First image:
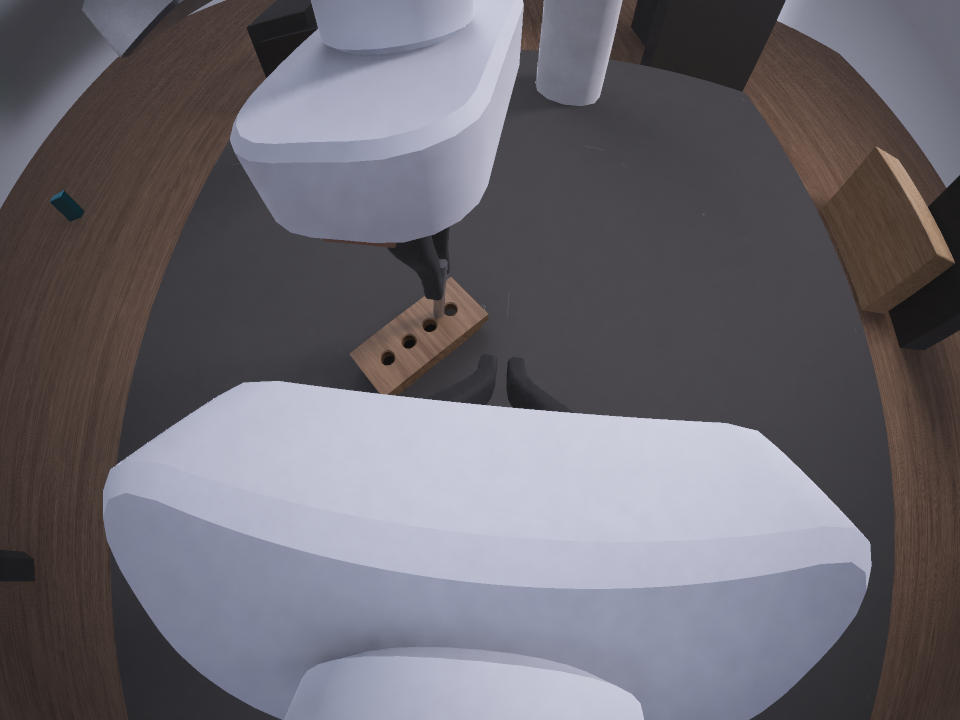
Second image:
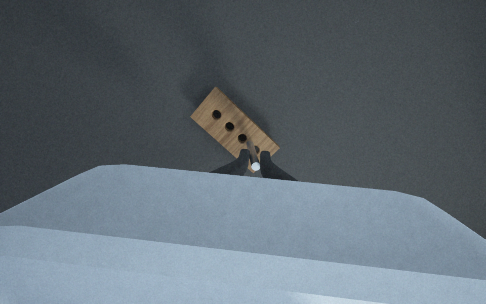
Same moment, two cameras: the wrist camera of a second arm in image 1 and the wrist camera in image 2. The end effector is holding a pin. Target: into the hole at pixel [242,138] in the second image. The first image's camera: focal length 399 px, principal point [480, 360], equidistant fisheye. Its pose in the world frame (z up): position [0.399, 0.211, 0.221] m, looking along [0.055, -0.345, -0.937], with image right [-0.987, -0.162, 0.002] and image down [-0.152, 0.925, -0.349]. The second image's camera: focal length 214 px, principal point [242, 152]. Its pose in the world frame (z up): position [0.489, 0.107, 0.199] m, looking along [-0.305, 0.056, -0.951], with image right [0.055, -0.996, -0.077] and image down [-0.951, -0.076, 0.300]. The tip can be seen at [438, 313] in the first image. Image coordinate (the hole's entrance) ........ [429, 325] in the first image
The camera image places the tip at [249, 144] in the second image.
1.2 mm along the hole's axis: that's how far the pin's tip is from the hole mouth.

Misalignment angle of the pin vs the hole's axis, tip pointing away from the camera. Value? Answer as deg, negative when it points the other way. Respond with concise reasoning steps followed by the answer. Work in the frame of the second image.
Tip at [249, 144]
30 mm back along its center line: [253, 158]
If it were straight, that would be at [247, 154]
The difference has a component of 2.3 px farther from the camera
At about 1.27 px/mm, that's 2.3 / 1.27 = 1.8 mm
Its rear end leans asin(1.8 / 30) = 3° that way, so its tip points closer to the camera
Final answer: -3
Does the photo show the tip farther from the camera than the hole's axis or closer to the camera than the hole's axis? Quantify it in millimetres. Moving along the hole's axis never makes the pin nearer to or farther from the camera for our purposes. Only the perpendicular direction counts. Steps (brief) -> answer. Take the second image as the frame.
The second image: tip at [249, 144], hole at [242, 138]
The first image: tip at [438, 313], hole at [429, 325]
Let g be the gap along the axis, d the offset away from the second image's camera, and s the offset to the right in the second image
s ≈ 7.7 mm
In the second image it looks 2.2 mm out along the axis: 0.25 g + 0.96 d - 0.08 s = 2.2
In the first image it looks 4.8 mm out along the axis: 0.44 g - 0.52 d + 0.73 s = 4.8
Solving: g = 1.2 mm, d = 2.6 mm
Final answer: farther, 2.6 mm
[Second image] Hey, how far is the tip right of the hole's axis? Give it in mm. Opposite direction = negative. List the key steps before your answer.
Tip at [249, 144], hole at [242, 138]
Gap along the axis ≈ 1.2 mm
Pushed straight in, it lands at [249, 143]
Its miss has a component of 8.8 px right
Scale that way ≈ 1.14 px/mm
Offset = 8.8 / 1.14 = 7.7 mm
Final answer: 7.7
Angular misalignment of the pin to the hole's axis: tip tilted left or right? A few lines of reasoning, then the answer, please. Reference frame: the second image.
Tip at [249, 144]
30 mm back along its center line: [253, 158]
If it were straight, that would be at [247, 154]
The difference has a component of 6.5 px right
At about 1.34 px/mm, that's 6.5 / 1.34 = 4.9 mm
Its rear end leans asin(4.9 / 30) = 9° that way, so its tip points left
Final answer: left
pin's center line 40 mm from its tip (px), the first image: [440, 267]
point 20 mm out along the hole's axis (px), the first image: [425, 308]
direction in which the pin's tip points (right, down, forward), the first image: [-0.11, 0.47, 0.88]
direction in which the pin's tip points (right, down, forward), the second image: [-0.07, -0.39, 0.92]
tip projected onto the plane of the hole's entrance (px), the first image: [438, 314]
